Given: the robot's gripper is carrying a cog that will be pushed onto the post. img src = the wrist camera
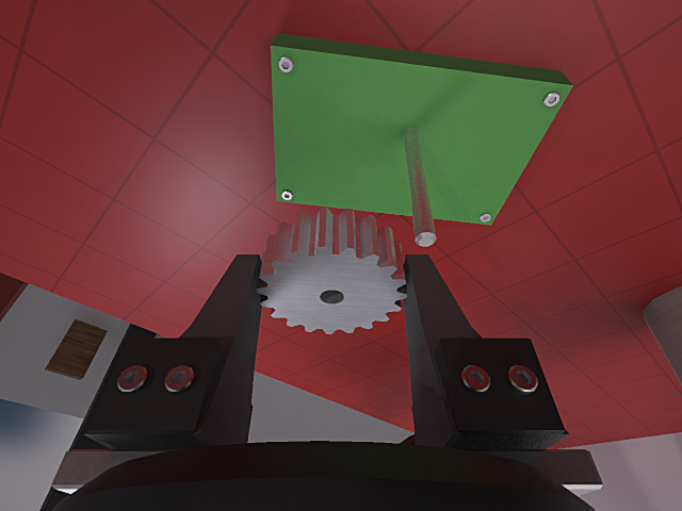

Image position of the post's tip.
(426, 242)
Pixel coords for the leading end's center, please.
(332, 258)
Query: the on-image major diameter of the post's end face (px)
14 px
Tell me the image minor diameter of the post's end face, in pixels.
9 px
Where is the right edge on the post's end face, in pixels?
(433, 241)
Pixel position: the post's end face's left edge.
(419, 242)
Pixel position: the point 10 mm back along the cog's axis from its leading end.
(332, 286)
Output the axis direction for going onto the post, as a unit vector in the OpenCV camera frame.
[0.05, -0.76, 0.65]
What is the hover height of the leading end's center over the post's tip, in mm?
8 mm
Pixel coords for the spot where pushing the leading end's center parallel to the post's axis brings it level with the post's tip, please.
(334, 239)
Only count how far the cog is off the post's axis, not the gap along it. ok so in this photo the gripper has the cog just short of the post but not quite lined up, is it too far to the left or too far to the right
too far to the left
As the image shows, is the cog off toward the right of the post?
No
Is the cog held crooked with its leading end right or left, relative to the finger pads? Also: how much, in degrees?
0°
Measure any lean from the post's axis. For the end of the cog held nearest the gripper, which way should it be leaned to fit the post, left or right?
left
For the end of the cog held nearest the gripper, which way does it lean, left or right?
right
